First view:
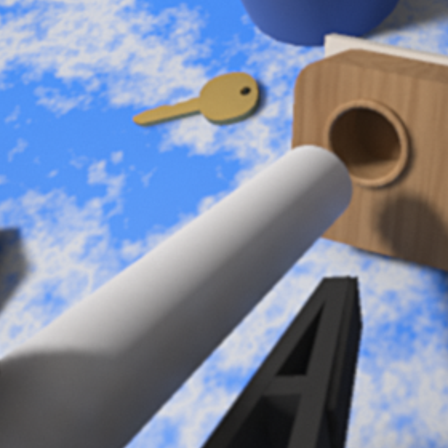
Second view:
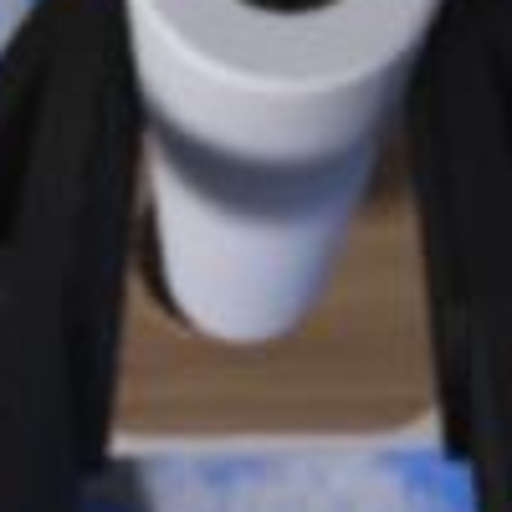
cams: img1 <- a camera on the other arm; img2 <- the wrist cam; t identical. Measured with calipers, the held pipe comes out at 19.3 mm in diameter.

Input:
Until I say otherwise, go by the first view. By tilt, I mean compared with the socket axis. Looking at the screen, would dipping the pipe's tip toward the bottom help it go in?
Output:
Yes
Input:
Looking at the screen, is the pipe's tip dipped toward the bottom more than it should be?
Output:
No
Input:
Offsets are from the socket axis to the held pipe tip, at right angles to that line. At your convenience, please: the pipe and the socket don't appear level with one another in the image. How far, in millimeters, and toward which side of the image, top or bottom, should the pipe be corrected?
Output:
Toward the top, 4.2 mm
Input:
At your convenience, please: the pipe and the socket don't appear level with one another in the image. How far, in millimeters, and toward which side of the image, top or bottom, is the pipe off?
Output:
Toward the bottom, 4.2 mm
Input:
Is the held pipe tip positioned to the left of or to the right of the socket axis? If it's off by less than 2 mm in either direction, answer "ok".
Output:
left
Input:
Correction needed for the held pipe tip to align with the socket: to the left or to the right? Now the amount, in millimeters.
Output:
right, 5.1 mm
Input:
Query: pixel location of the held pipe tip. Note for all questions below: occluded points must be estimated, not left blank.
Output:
(314, 183)
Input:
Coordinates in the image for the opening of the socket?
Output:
(364, 145)
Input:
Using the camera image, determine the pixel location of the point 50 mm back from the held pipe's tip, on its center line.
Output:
(180, 302)
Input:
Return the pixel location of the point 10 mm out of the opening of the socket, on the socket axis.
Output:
(349, 157)
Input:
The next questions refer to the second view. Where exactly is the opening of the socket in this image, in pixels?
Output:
(213, 240)
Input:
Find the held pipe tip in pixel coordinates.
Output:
(246, 254)
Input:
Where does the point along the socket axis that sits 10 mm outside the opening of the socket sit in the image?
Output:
(210, 227)
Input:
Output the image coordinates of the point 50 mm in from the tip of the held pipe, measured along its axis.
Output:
(258, 164)
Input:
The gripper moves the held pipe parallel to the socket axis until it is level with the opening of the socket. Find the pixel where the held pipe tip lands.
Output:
(250, 276)
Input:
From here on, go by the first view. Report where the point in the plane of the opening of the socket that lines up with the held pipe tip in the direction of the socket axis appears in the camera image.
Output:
(347, 158)
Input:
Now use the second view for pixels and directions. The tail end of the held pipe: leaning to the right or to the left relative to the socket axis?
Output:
right
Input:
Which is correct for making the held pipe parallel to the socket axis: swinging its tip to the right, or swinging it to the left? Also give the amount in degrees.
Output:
right, 2°
